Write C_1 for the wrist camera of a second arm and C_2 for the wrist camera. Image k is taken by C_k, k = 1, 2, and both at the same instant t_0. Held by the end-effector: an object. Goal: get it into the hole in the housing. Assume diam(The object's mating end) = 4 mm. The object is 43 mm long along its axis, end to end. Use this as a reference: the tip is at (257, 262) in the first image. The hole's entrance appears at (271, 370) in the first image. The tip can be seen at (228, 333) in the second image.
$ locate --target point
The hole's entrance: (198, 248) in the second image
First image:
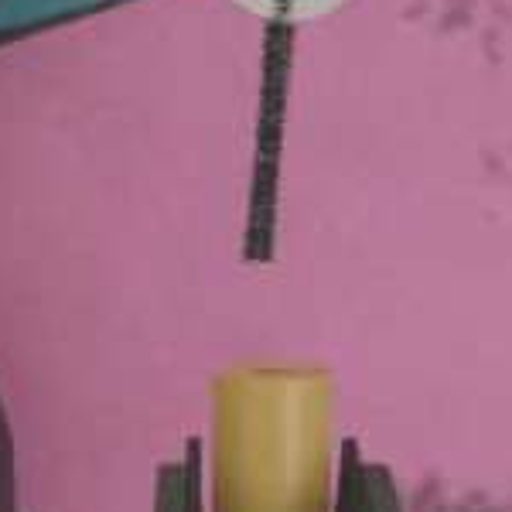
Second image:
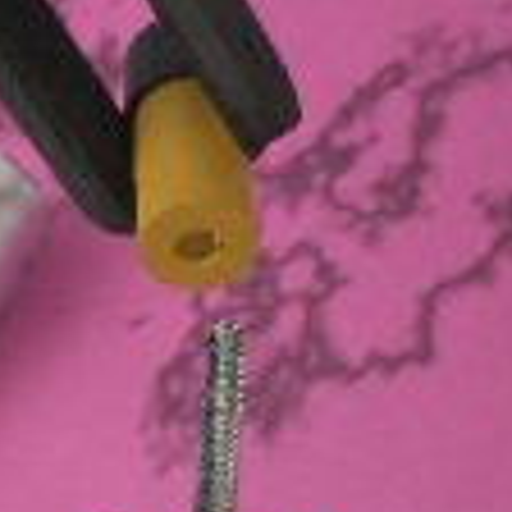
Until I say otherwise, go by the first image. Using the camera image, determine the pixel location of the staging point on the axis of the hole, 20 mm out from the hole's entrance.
(273, 188)
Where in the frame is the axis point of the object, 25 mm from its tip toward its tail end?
(279, 30)
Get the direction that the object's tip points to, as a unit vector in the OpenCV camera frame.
[-0.09, 0.98, 0.19]
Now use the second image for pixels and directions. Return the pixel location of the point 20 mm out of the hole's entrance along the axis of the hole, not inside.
(206, 389)
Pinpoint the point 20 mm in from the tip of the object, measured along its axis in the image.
(216, 490)
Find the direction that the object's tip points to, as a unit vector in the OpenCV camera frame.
[0.10, -0.78, 0.62]
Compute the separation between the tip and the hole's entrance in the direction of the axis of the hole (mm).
12 mm
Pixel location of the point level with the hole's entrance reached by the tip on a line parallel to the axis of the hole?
(222, 252)
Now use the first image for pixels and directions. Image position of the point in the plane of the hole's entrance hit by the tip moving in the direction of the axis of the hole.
(256, 367)
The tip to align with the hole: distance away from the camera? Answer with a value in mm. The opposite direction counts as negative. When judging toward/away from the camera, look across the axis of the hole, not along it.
-2
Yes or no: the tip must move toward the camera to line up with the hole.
yes
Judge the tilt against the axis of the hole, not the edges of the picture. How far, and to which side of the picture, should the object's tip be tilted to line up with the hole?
5.3° to the right
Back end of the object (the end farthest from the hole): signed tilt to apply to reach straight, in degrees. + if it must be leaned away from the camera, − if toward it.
3.9°
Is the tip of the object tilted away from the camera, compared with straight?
Yes
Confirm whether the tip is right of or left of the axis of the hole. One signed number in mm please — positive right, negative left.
-2
